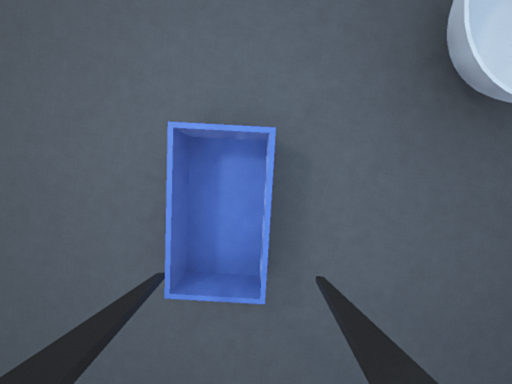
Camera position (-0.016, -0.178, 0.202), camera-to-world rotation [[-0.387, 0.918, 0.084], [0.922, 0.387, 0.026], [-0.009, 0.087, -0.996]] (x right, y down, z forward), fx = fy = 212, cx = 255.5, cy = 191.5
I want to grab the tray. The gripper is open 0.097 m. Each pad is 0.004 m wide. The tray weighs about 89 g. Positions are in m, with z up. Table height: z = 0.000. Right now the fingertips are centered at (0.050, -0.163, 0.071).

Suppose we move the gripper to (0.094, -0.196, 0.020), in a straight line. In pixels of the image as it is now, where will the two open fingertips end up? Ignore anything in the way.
(138, 277) and (245, 280)

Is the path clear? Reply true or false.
false
